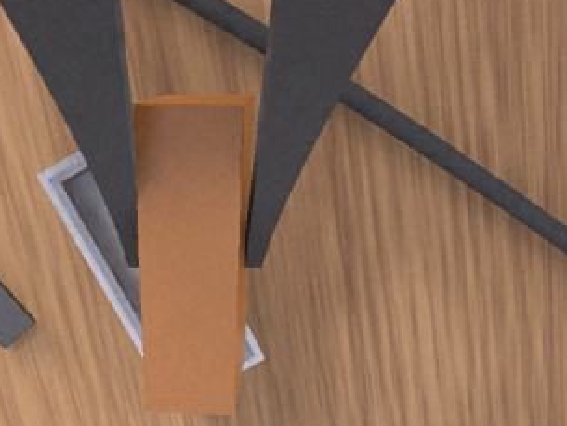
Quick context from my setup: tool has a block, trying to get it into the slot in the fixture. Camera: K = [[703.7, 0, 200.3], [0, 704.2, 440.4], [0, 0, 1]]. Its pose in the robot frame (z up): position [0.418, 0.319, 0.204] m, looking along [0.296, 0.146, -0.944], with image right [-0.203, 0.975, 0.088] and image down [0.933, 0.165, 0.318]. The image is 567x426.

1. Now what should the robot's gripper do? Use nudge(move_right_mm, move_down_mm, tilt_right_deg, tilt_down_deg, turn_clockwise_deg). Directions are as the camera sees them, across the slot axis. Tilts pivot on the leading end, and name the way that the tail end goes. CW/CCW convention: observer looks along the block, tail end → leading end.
nudge(-11.8, 9.8, 12, -10, -29)
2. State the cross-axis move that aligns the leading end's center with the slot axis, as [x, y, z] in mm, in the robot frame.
[12.0, -9.5, 0.0]
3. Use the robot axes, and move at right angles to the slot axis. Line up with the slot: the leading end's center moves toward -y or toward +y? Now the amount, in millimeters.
-y, 10 mm
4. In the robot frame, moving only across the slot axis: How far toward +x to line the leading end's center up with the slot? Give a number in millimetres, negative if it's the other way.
12
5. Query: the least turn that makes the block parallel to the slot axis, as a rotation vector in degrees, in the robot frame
[-10, -12, 0]
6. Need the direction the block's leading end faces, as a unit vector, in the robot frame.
[-0.21, 0.16, -0.96]
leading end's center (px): (209, 232)
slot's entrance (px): (157, 272)
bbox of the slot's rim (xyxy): [59, 139, 245, 390]
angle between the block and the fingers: 48°
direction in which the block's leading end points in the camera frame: [0.12, -0.48, 0.87]
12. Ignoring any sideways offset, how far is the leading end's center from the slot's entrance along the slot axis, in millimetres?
Unclear when looking along the axis: about 0 to 19 mm. A side view would help.
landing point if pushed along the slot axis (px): (204, 230)
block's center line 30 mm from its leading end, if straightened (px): (225, 239)
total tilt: 15°
